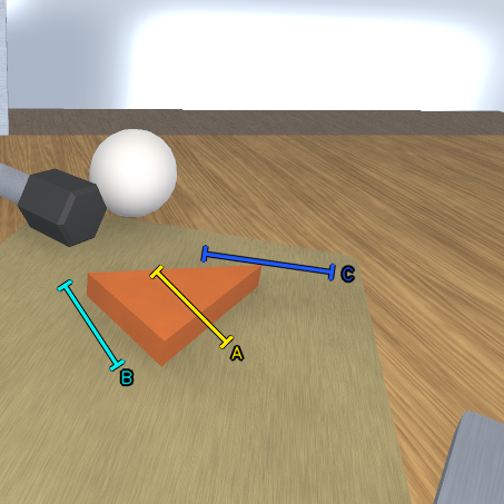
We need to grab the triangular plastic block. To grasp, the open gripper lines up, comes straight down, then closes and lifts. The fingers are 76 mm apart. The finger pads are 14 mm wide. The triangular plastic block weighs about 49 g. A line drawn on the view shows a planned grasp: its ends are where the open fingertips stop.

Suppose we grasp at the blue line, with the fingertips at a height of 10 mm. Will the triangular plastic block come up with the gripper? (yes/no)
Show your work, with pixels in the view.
Open fingertips: (204, 253) and (331, 272)
Way in: clear.
Between the pads: nothing. They close 8 mm to the side of it.
Answer: no
